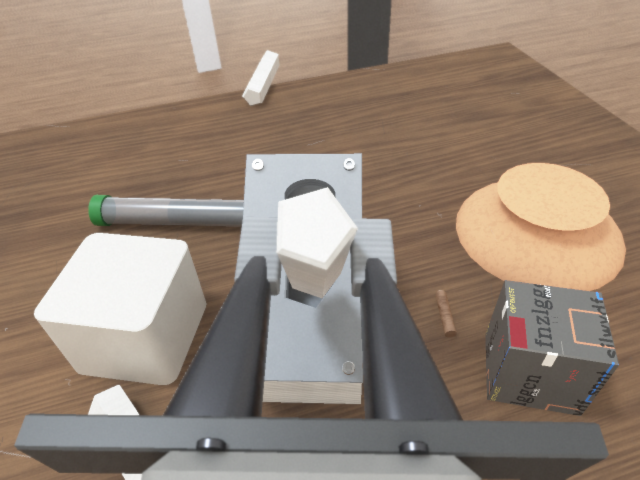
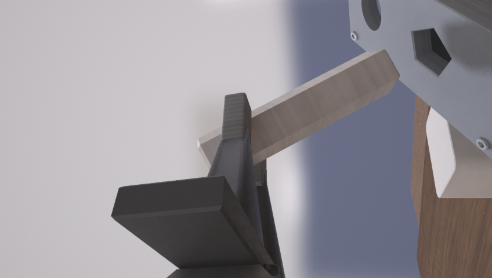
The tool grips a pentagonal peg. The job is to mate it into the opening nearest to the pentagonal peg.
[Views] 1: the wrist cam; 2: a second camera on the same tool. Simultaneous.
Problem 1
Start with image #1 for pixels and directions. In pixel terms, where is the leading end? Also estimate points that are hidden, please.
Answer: (314, 273)
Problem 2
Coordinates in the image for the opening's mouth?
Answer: (307, 282)
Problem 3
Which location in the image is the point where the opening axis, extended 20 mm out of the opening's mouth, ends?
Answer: (303, 273)
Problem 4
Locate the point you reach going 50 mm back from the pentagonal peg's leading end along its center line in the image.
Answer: (313, 248)
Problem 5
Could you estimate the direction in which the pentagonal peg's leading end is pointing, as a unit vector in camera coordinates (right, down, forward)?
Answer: [-0.01, 0.20, 0.98]
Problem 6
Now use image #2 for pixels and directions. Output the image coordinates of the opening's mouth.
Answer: (429, 51)
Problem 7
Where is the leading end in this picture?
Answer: (384, 68)
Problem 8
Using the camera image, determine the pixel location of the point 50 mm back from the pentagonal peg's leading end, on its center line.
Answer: (268, 129)
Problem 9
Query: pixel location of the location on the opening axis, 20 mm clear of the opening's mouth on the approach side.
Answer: (384, 75)
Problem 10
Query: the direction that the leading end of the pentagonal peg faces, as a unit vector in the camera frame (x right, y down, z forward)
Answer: [0.88, -0.46, 0.10]
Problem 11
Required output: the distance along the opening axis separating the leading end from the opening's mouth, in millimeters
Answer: 19.9 mm
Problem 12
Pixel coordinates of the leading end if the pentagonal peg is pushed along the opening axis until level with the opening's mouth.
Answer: (430, 43)
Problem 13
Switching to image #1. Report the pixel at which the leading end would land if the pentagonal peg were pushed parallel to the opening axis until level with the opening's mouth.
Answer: (317, 282)
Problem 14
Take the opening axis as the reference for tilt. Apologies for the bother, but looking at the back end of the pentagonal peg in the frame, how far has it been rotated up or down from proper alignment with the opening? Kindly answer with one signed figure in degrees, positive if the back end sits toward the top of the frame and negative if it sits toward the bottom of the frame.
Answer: -2°
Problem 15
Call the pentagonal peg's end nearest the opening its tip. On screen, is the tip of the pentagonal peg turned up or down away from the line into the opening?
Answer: up
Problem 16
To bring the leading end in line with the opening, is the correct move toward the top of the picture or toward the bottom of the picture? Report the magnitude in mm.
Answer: Up, 0.1 mm
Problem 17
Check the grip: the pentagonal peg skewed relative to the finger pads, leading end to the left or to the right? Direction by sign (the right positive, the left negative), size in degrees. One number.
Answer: 0
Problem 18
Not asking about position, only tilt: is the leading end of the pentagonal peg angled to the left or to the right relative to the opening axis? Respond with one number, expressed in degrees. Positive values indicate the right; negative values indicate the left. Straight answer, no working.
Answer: -4
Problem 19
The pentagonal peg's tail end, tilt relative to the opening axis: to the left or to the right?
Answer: Right
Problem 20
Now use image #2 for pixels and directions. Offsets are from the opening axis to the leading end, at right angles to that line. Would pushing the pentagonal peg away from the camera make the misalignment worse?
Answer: No
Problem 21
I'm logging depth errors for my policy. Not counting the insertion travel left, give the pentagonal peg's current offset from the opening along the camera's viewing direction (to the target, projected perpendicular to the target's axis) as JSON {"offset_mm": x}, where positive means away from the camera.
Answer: {"offset_mm": -3.2}
